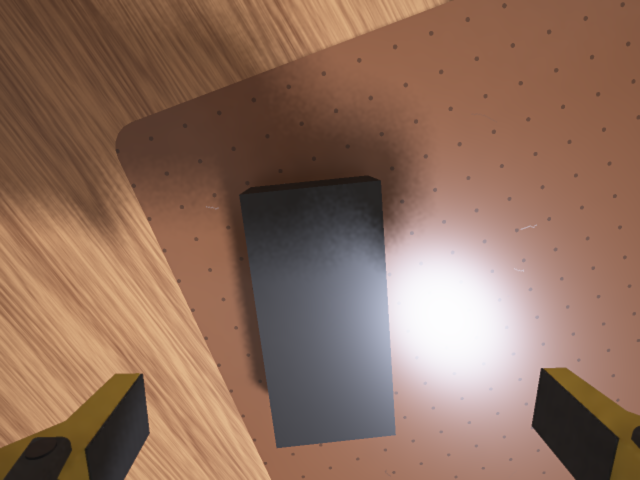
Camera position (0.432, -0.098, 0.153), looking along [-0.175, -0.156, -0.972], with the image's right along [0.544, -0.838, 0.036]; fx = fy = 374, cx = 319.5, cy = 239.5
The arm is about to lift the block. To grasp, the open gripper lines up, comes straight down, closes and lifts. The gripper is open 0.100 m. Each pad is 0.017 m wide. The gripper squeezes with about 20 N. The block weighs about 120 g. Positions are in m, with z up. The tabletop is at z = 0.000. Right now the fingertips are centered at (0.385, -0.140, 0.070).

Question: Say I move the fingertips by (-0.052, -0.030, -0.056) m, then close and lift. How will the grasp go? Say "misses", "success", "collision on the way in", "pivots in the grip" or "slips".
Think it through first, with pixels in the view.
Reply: Open fingertips: (206, 440) and (434, 435)
Their height above the table: 0.014 m
Way in: clear.
The fingers overlap it by 0.013 m from their tips.
They meet a corner or a slope.
That's too steep for friction to hold.
Answer: slips
